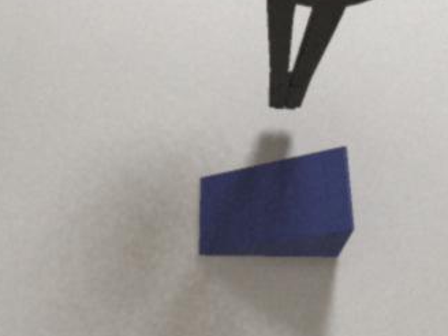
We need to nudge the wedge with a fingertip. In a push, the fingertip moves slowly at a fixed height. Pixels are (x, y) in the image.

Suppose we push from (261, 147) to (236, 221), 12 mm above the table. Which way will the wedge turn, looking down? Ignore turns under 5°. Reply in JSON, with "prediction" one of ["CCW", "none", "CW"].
{"prediction": "CCW"}
